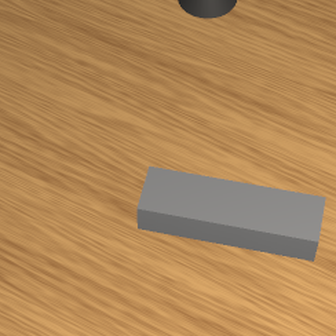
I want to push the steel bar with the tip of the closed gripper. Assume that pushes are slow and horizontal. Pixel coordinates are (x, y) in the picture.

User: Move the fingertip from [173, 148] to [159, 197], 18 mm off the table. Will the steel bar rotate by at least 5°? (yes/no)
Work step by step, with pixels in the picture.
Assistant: In the picture, it goes mostly down.
The center of mass is at [230, 213]. Projected to the push's height, it's at [231, 208].
The push's line passes left of the center of mass.
Pushing down, left of the center of mass, turns it counterclockwise.
Answer: yes
